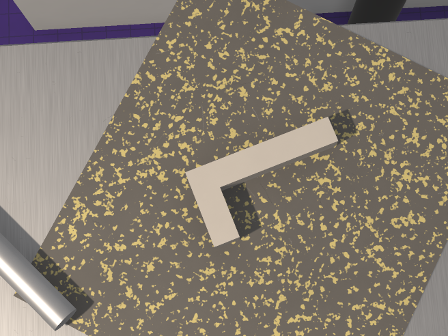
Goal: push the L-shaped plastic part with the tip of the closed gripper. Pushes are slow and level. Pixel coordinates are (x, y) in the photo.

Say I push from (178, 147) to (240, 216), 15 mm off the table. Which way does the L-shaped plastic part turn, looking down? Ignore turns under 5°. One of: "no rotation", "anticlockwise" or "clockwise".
anticlockwise
